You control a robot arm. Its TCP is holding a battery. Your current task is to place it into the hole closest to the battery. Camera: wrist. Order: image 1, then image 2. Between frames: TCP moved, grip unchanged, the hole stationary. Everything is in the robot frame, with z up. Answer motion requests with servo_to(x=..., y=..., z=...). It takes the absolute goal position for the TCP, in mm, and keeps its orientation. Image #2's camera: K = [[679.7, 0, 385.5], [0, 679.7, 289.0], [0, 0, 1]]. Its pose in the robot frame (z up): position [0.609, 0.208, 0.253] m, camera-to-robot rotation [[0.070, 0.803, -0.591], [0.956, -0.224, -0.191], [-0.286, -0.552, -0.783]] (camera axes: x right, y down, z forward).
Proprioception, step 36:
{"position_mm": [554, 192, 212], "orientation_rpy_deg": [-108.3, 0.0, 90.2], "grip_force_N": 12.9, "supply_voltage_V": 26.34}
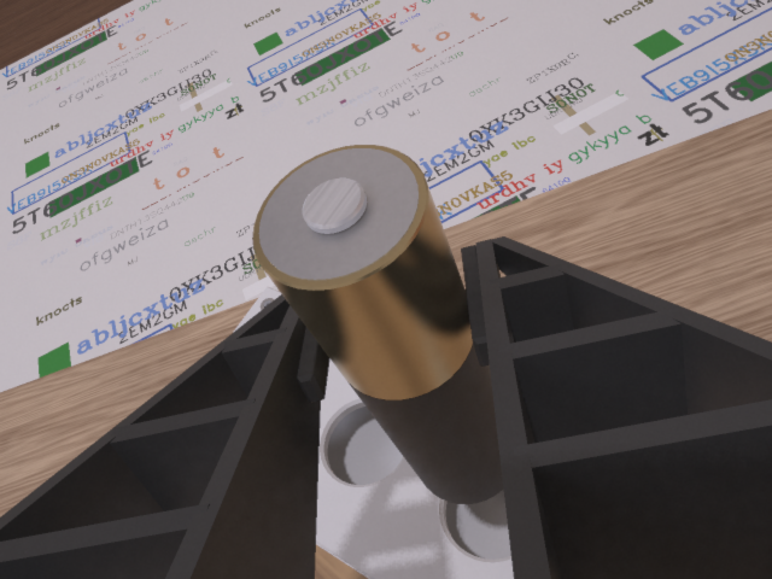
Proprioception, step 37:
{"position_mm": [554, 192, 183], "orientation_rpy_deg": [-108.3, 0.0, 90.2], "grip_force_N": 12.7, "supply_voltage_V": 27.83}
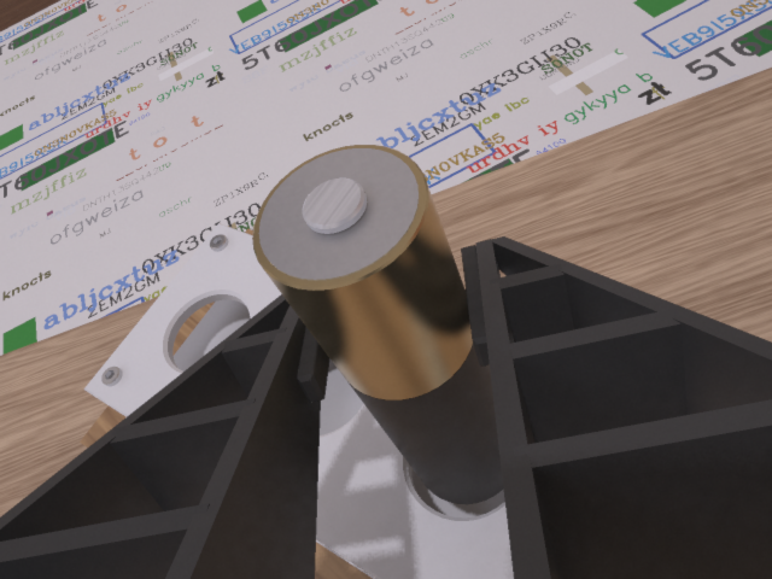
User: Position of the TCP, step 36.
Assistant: [554, 192, 212]
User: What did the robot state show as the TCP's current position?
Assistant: [554, 192, 183]
